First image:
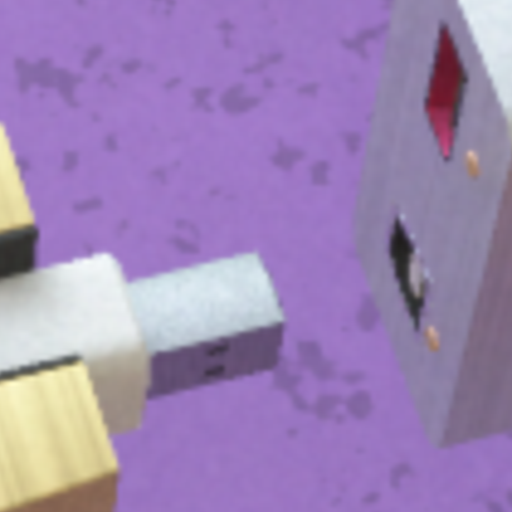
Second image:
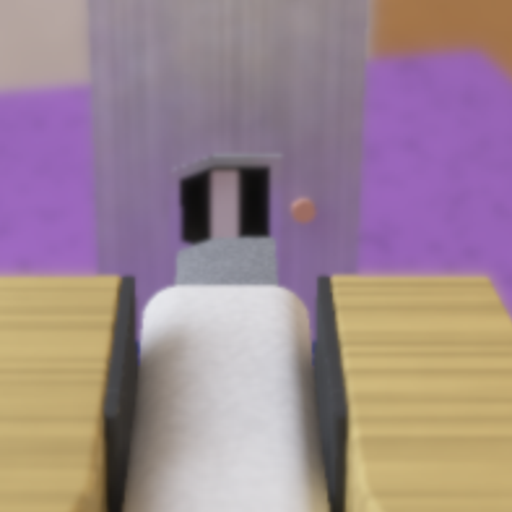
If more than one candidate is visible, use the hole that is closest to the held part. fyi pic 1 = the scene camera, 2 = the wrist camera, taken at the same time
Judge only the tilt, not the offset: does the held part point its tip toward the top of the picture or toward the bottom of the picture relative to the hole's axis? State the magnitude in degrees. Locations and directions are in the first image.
0°
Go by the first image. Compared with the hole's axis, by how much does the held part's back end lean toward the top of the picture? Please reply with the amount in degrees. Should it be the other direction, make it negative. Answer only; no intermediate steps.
0
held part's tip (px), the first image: (269, 305)
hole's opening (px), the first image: (407, 270)
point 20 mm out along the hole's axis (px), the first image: (173, 328)
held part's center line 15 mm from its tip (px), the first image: (92, 349)
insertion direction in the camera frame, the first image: [0.96, -0.23, 0.15]
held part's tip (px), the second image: (226, 282)
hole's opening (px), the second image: (225, 210)
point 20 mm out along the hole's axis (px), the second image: (225, 339)
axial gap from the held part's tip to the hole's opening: 11.9 mm
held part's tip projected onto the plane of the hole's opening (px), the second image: (226, 211)
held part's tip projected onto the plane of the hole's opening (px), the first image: (407, 271)
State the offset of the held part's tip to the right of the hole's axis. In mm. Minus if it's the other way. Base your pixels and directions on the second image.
0.1
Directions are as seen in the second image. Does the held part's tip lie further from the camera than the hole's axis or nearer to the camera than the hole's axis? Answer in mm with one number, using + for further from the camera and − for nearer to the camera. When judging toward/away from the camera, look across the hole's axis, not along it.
0.1
